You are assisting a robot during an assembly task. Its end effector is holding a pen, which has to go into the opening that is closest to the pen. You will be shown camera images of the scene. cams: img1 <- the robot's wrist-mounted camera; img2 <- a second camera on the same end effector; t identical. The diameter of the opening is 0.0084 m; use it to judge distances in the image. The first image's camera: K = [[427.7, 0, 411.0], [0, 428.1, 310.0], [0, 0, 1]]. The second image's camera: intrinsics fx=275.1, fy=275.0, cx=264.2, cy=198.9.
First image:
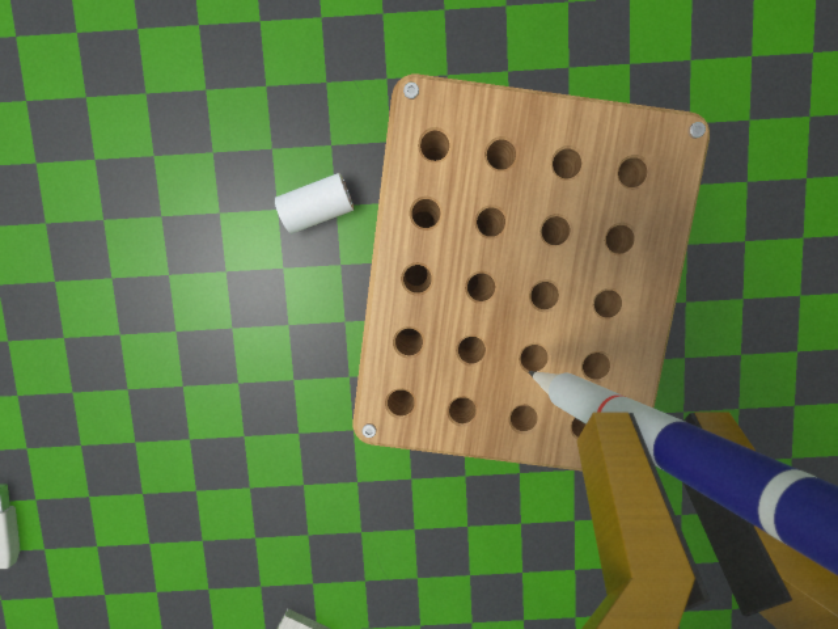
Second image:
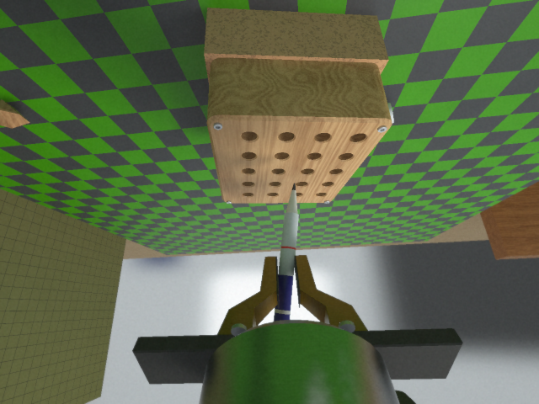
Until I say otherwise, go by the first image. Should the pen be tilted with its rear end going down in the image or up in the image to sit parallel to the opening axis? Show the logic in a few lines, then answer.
Leading end at (529, 372)
50 mm back along its center line: (673, 445)
If it were straight, that would be at (623, 462)
The difference has a component of 15.1 px up in the image
At about 6.49 px/mm, that's 15.1 / 6.49 = 2.3 mm
Its rear end leans asin(2.3 / 50) = 3° that way, so its leading end points down in the image
=> down
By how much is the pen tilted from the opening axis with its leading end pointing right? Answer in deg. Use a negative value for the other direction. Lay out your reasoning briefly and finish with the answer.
Leading end at (529, 372)
50 mm back along its center line: (673, 445)
If it were straight, that would be at (623, 462)
The difference has a component of 52.0 px right
At about 6.8 px/mm, that's 52.0 / 6.8 = 7.6 mm
Its rear end leans asin(7.6 / 50) = 9° that way, so its leading end points left
=> -9
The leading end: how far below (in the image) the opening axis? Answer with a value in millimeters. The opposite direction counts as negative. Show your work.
Leading end at (529, 372), opening at (534, 358)
Gap along the axis ≈ 17.2 mm
Pushed straight in, it lands at (514, 357)
Its miss has a component of 1.4 px up in the image
Scale that way ≈ 3.24 px/mm
Offset = 1.4 / 3.24 = 0.4 mm
=> -0.4
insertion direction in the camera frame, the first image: [0.00, -0.12, 0.99]
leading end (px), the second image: (294, 183)
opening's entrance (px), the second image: (281, 156)
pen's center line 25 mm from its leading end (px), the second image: (290, 226)
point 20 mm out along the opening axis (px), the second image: (283, 188)
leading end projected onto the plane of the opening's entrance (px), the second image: (292, 156)
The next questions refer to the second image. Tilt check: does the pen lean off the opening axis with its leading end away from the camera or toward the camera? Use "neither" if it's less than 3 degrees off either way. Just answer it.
neither
